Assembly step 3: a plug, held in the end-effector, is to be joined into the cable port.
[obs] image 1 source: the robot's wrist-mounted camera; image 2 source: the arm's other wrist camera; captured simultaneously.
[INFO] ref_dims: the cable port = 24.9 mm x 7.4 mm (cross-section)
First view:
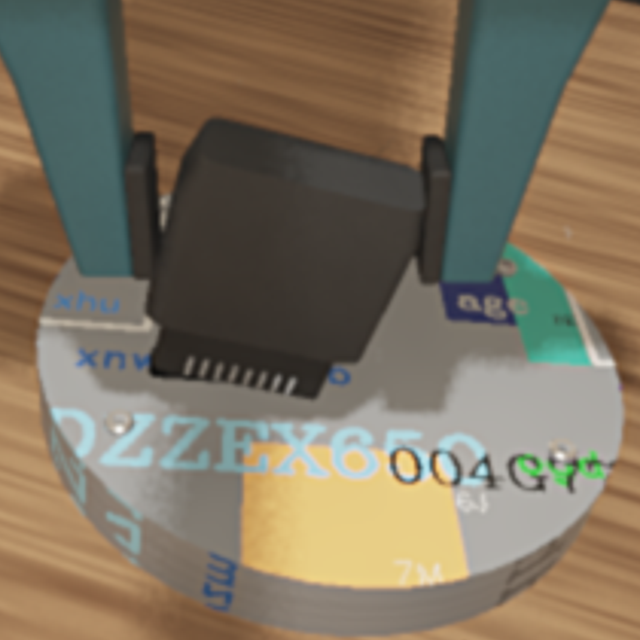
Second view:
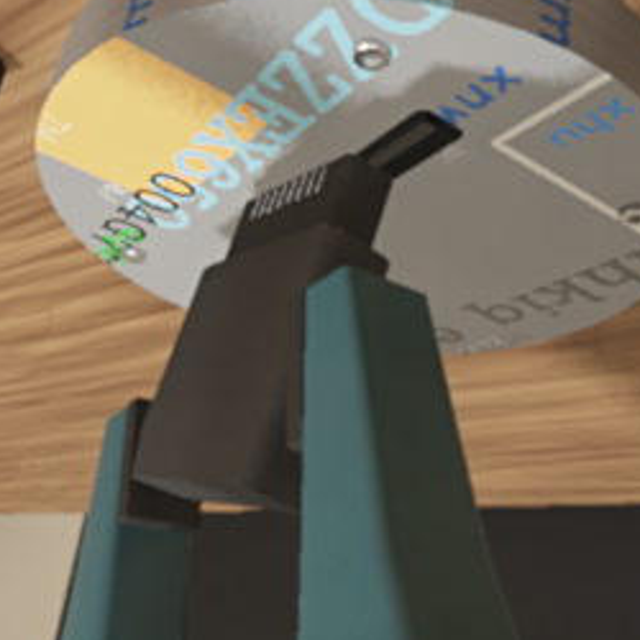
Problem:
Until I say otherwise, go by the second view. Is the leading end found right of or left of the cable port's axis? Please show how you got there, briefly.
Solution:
Leading end at [314, 192], cable port at [381, 163]
Gap along the axis ≈ 8.5 mm
Pushed straight in, it lands at [323, 135]
Its miss has a component of 61.3 px left
Scale that way ≈ 7.77 px/mm
Offset = 61.3 / 7.77 = 7.9 mm
So: left
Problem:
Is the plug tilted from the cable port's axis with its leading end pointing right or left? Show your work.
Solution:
Leading end at [314, 192]
30 mm back along its center line: [234, 420]
If it were straight, that would be at [277, 425]
The difference has a component of 45.1 px left
At about 9.05 px/mm, that's 45.1 / 9.05 = 5.0 mm
Its rear end leans asin(5.0 / 30) = 10° that way, so its leading end points right
So: right
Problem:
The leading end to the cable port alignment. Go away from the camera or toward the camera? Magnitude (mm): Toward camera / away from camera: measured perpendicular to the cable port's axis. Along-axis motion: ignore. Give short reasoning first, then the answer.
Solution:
The second view: leading end at [314, 192], cable port at [381, 163]
The first view: leading end at [237, 367], cable port at [229, 366]
Let g be the gap along the axis, d the offset away from the second view's camera, and s the offset to the right in the second view
s ≈ -7.9 mm
In the second view it looks 4.3 mm out along the axis: 0.82 g + 0.57 d + 0.02 s = 4.3
In the first view it looks 1.2 mm across the axis (right is positive): 0.8 d - 0.59 s = 1.2
Solving: g = 8.4 mm, d = -4.3 mm
So: away, 4.3 mm
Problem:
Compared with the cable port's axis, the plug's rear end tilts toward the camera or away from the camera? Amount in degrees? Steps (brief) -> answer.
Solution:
If it were straight, the plug would be seen about 58° from end-on
It's seen about 62° from end-on
Its rear end leans 62 - 58 = 4° away from the camera, so its leading end points toward the camera
So: away, 4 degrees
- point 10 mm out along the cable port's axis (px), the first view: [235, 318]
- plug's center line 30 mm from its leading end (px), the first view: [295, 216]
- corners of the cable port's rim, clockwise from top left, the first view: [151, 344], [307, 355], [309, 388], [147, 377]
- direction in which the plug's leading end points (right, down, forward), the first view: [-0.28, 0.66, 0.70]
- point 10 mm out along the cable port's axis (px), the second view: [373, 229]
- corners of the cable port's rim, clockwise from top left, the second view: [305, 189], [422, 106], [468, 133], [347, 209]
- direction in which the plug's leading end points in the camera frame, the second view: [0.30, -0.90, 0.31]
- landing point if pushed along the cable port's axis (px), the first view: [232, 408]
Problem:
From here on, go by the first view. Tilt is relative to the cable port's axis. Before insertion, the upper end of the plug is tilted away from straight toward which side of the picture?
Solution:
Right
